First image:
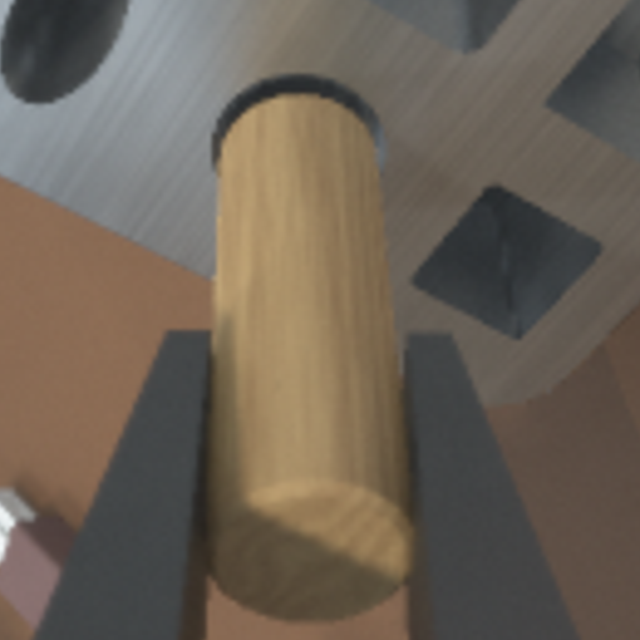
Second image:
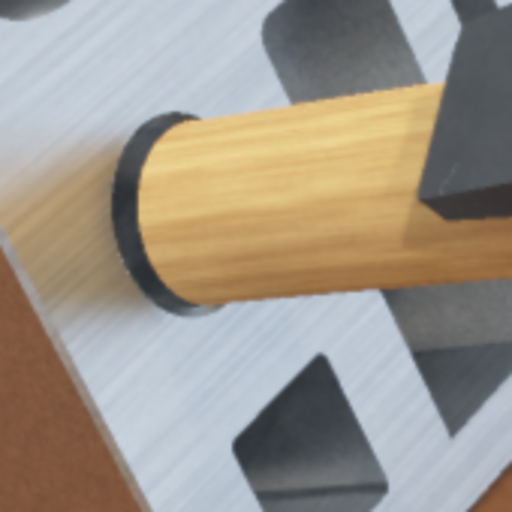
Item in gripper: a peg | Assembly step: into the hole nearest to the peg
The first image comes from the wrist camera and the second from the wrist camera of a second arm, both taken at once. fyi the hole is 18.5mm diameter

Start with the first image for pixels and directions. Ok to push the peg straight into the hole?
Yes. It's lined up and straight, so guide it straight in.
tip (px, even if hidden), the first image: (298,159)
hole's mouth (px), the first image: (298,151)
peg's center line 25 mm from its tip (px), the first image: (302,291)
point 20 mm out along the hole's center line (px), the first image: (296,250)
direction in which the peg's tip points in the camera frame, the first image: [-0.02, -0.67, 0.74]
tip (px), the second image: (196,213)
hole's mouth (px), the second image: (185,215)
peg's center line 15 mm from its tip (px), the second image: (310,199)
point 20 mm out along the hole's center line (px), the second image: (336,189)
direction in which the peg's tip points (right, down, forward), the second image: [-0.67, 0.00, 0.74]
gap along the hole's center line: 1.5 mm
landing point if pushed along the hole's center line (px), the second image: (185,215)
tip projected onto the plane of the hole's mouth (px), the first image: (298,152)
